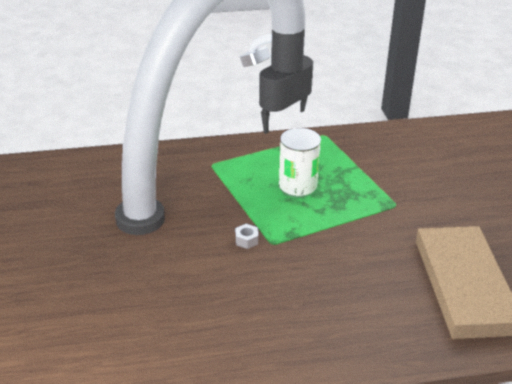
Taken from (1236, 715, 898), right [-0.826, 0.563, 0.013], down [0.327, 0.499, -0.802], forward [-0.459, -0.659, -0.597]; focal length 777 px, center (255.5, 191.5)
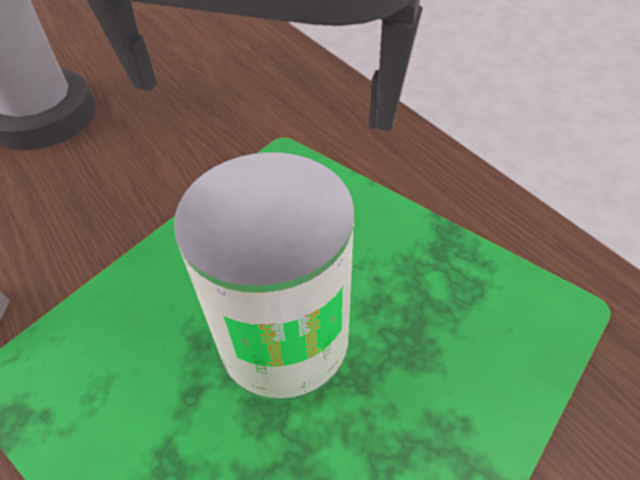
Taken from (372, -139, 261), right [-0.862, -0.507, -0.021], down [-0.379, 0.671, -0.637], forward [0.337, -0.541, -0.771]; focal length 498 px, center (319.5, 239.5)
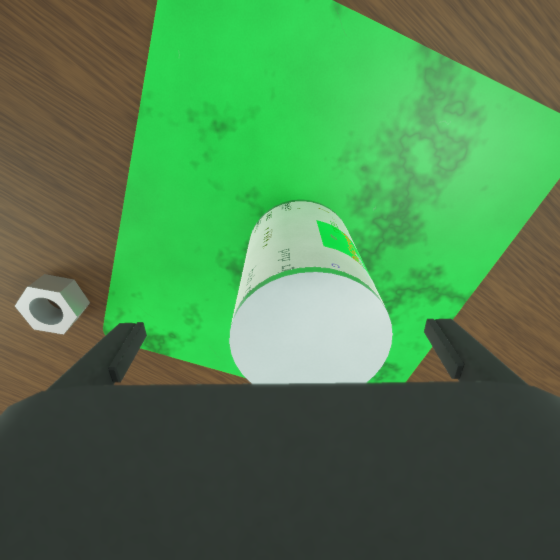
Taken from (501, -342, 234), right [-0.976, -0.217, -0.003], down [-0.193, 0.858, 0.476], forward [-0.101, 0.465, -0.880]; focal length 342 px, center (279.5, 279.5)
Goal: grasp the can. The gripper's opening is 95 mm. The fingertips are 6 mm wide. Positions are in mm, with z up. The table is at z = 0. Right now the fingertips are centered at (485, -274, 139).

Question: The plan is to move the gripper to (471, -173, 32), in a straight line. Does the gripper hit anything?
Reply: Yes

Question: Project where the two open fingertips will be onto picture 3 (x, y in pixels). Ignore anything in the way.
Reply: (209, 352) and (334, 351)

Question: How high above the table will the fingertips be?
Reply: 32 mm

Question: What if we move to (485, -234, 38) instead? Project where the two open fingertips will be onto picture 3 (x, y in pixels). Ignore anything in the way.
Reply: (197, 284) and (342, 282)

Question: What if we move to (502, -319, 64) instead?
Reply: (167, 151) and (370, 147)

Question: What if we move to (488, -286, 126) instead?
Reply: (151, 278) and (417, 274)
